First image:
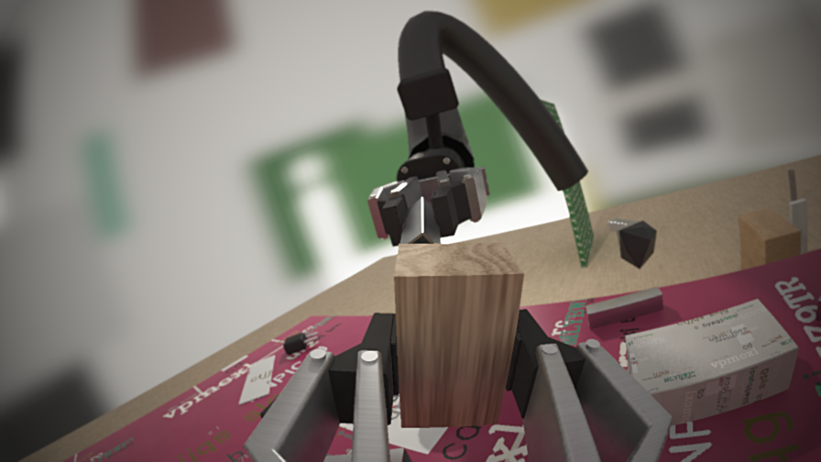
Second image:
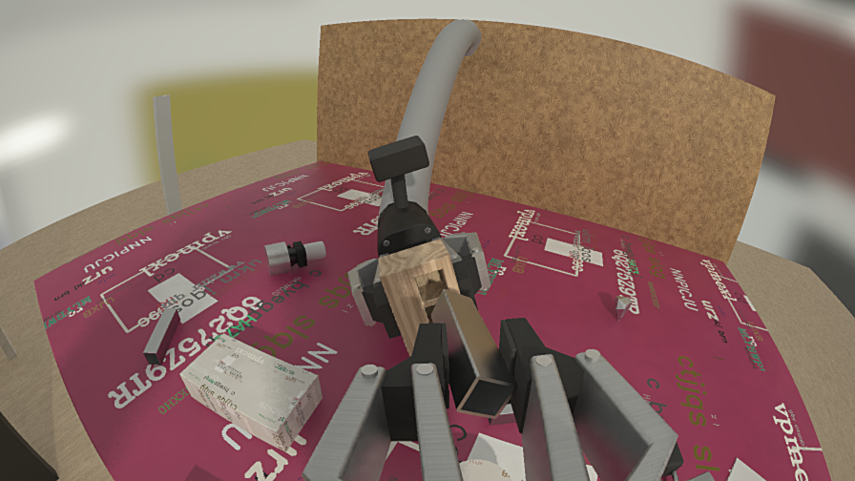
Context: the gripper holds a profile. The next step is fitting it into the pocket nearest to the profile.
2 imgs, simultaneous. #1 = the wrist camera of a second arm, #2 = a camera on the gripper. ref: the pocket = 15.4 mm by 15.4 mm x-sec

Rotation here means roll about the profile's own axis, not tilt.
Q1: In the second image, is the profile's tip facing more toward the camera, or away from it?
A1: away

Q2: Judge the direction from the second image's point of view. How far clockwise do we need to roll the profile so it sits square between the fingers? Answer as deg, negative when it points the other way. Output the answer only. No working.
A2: -26

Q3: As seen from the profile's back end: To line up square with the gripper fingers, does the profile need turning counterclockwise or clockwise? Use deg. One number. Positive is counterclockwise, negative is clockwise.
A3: 26
